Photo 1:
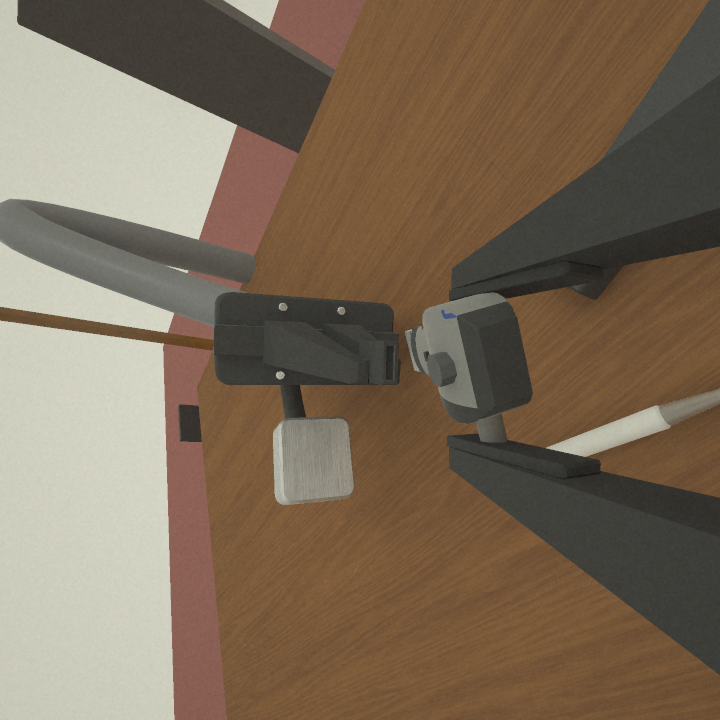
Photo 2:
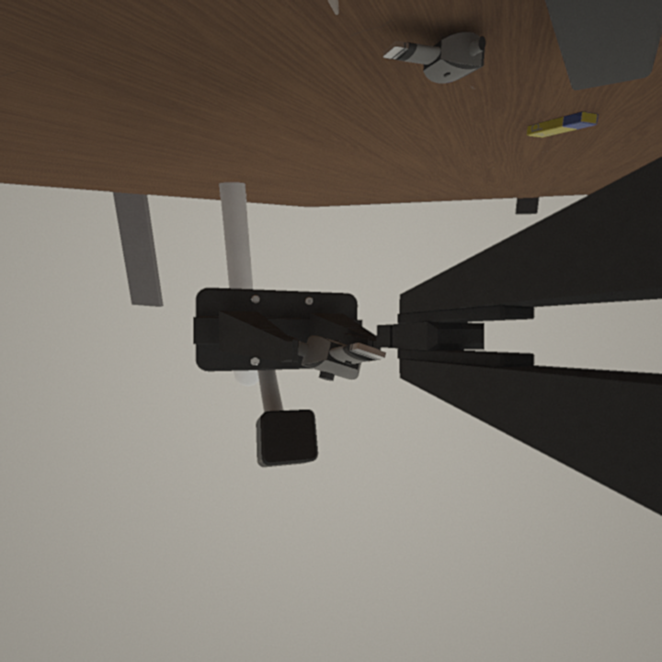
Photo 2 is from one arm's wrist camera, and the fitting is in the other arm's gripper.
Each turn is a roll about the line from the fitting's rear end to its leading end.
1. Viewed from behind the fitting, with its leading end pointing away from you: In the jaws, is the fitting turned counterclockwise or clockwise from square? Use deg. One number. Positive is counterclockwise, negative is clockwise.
17
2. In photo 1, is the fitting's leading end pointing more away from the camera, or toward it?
away
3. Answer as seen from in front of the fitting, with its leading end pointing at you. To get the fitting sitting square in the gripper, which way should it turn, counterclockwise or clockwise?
counterclockwise
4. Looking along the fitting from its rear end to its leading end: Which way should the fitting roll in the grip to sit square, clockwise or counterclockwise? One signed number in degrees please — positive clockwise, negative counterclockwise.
17
